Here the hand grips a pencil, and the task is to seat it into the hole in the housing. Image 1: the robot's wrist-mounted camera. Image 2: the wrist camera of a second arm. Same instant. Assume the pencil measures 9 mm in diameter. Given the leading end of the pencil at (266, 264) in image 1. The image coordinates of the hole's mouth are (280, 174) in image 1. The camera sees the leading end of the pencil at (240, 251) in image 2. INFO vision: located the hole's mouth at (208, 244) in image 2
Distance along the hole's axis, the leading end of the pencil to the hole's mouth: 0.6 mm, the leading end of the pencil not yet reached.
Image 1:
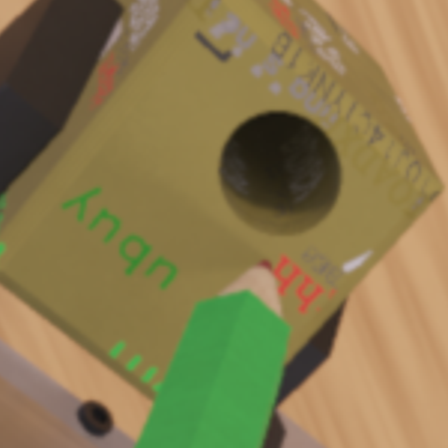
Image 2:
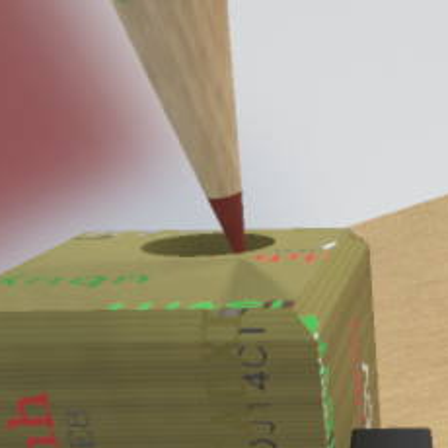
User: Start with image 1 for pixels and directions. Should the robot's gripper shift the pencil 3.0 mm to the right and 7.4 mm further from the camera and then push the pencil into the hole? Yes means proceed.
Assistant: No. That move goes the wrong way. Swing the pencil's rear end 11° to the right, pivoting on its leading end. Move the pencil 3.0 mm to the right and 7.4 mm nearer to the camera. Then slide it straight in.
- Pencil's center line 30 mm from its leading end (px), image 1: (218, 399)
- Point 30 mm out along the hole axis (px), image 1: (309, 288)
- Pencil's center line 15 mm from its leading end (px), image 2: (181, 37)
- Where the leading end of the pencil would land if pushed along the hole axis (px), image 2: (241, 259)
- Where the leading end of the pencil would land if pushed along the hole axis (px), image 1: (265, 262)

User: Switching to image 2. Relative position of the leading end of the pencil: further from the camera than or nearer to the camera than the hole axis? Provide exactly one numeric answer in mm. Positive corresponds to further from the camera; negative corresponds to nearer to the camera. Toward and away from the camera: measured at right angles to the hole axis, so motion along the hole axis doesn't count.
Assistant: -7.6
